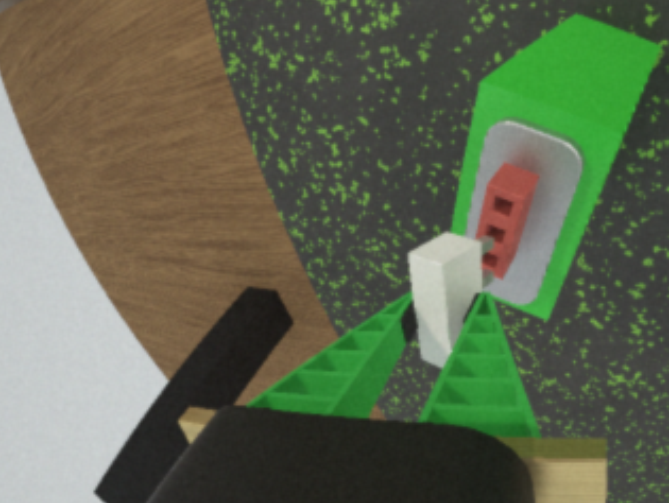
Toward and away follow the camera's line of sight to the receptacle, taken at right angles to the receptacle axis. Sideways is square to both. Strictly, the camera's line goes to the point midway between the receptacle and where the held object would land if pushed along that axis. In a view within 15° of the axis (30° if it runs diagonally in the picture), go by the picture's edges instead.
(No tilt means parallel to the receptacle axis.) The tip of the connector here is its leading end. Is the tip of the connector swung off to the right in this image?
Yes.
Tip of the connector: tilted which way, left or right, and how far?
18° to the right
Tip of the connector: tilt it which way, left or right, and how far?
18° to the left
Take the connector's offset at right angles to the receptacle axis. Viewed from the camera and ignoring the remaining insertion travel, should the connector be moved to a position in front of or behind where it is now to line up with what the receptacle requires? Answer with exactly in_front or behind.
in_front
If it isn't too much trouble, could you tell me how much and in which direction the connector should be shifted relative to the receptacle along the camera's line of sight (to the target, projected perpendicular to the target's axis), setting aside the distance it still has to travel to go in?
8 mm toward the camera
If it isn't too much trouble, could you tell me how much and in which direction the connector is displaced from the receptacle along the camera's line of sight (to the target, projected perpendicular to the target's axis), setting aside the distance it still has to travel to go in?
8 mm away from the camera
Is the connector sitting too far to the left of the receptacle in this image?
No
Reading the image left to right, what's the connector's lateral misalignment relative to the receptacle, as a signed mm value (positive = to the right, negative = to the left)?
+5 mm
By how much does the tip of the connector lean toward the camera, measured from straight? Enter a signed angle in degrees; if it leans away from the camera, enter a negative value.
-3°
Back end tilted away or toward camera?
toward
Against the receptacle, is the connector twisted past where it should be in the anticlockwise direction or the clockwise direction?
anticlockwise
